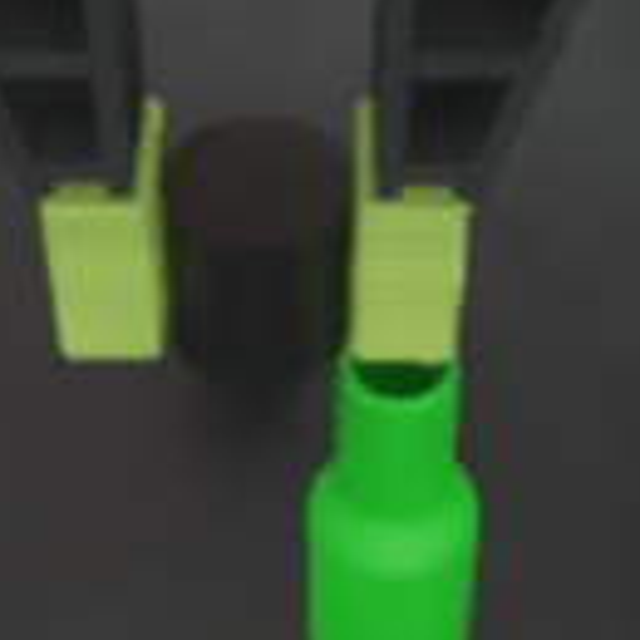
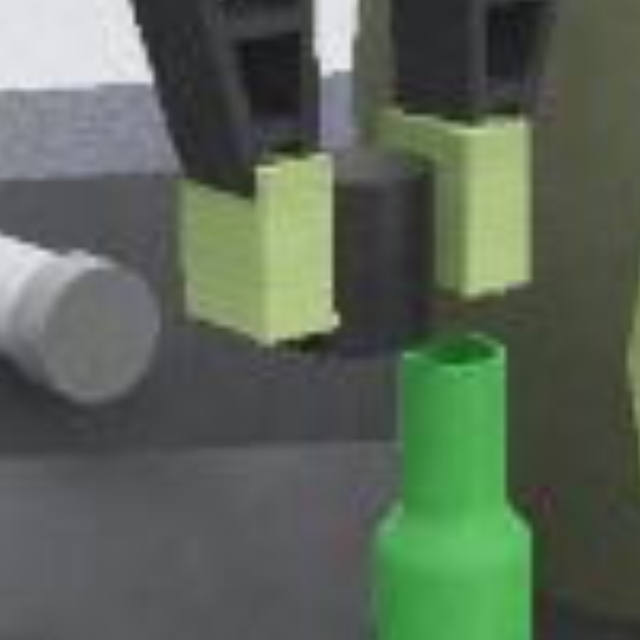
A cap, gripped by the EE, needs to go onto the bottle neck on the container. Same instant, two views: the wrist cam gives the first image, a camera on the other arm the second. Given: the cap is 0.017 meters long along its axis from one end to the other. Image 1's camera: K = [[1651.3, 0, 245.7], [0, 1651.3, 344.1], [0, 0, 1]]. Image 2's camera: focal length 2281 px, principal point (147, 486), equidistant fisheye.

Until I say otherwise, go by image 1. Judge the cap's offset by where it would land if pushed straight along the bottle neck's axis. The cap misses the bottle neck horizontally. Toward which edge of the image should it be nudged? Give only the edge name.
right
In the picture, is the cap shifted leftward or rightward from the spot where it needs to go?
It's shifted leftward.
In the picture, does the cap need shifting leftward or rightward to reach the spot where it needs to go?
It needs shifting rightward.
